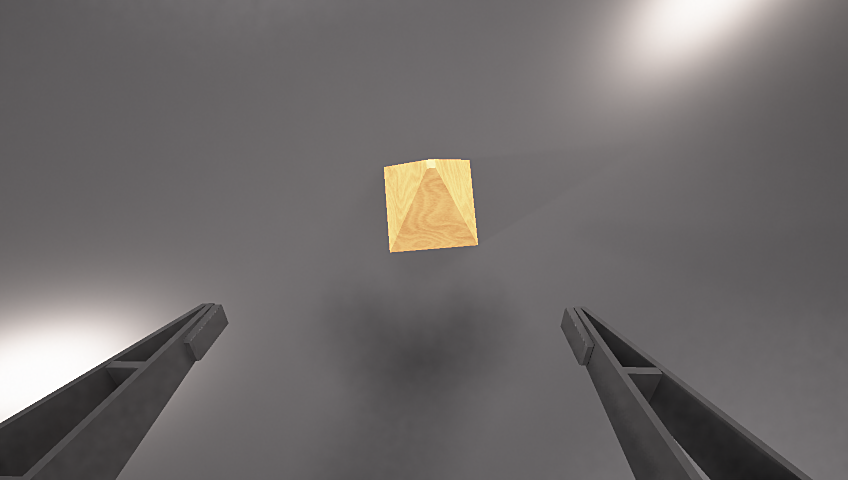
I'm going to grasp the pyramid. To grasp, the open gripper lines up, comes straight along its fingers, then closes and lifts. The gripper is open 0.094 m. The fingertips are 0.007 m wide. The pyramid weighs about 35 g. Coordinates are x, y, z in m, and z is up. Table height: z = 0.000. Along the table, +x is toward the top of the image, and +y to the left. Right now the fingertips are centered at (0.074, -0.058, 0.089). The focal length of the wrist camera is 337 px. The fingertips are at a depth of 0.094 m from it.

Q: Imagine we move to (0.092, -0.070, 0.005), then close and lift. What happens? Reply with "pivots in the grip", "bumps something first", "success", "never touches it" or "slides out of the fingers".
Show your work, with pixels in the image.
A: Open fingertips: (345, 263) and (521, 264)
Their height above the table: 0.005 m
Way in: clear.
Between the pads: nothing. They close 0.007 m short of it.
Answer: never touches it

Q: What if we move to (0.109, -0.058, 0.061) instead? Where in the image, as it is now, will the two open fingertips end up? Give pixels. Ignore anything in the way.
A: (279, 212) and (529, 213)

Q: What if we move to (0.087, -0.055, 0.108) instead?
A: (169, 266) and (578, 269)
